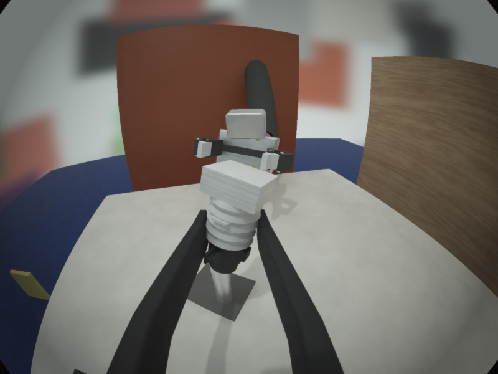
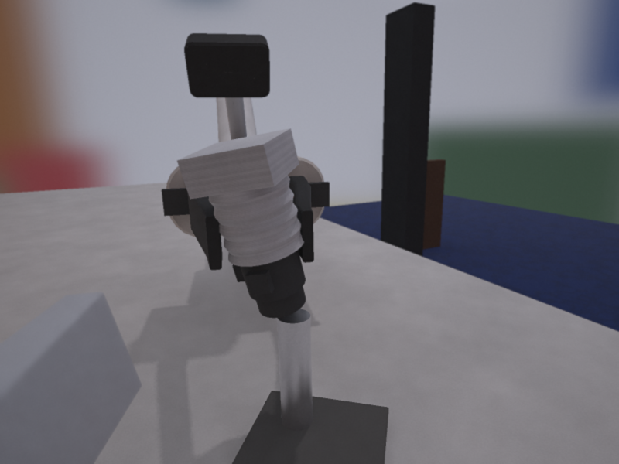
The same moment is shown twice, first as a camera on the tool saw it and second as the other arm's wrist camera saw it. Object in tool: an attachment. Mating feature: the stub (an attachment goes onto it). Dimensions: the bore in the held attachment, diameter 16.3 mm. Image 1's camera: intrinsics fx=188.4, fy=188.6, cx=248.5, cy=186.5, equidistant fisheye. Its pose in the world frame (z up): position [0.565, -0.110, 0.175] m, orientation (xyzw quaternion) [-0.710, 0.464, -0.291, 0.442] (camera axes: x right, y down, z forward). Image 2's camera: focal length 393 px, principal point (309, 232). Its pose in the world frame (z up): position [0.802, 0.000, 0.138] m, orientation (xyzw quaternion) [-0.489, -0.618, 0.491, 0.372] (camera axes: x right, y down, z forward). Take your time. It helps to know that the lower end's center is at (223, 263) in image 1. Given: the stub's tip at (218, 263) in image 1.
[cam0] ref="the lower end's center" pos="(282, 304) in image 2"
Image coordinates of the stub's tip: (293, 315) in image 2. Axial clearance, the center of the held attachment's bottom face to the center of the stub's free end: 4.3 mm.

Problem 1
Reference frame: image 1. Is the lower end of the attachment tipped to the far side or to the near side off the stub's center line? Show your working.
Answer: Lower end at (223, 263)
50 mm back along its center line: (235, 207)
If it were straight, that would be at (216, 209)
The difference has a component of 2.0 px to the far side
At about 0.87 px/mm, that's 2.0 / 0.87 = 2.3 mm
Its top leans asin(2.3 / 50) = 3° that way, so its lower end points to the near side
=> near side
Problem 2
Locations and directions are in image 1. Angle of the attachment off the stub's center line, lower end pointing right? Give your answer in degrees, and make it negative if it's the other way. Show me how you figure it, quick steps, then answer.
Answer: Lower end at (223, 263)
50 mm back along its center line: (235, 207)
If it were straight, that would be at (216, 209)
The difference has a component of 18.5 px right
At about 1.61 px/mm, that's 18.5 / 1.61 = 11.5 mm
Its top leans asin(11.5 / 50) = 13° that way, so its lower end points left
=> -13
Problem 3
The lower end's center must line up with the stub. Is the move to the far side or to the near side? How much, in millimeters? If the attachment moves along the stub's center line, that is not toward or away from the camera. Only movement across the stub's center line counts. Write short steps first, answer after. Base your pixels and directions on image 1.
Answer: Image 1: lower end at (223, 263), stub at (218, 263)
Image 2: lower end at (282, 304), stub at (293, 315)
Let g be the gap along the axis, d the offset away from image 1's camera, and s the offset to the right in image 1
s ≈ 3.5 mm
In image 1 it looks -0.8 mm out along the axis: 0.66 g + 0.75 d - 0.01 s = -0.8
In image 2 it looks 5.4 mm out along the axis: 0.9 g - 0.41 d - 0.14 s = 5.4
Solving: g = 4.3 mm, d = -4.8 mm
=> 4.8 mm to the far side
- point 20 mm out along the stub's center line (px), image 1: (216, 245)
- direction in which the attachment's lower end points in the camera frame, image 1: [-0.22, 0.91, 0.34]
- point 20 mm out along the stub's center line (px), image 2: (292, 273)
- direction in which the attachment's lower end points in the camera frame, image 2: [0.22, 0.91, 0.36]
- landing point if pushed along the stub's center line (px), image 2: (283, 312)
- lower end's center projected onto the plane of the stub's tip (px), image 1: (223, 267)
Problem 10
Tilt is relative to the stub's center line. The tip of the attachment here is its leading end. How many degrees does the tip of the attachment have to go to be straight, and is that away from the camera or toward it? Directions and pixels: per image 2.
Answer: 7°, toward the camera
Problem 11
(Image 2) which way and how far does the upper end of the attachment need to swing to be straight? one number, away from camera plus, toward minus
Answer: +7°
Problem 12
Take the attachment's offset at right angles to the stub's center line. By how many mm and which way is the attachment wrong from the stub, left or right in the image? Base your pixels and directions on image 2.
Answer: 4.8 mm left
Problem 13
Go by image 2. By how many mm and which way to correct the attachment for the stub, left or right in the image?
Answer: 4.8 mm right
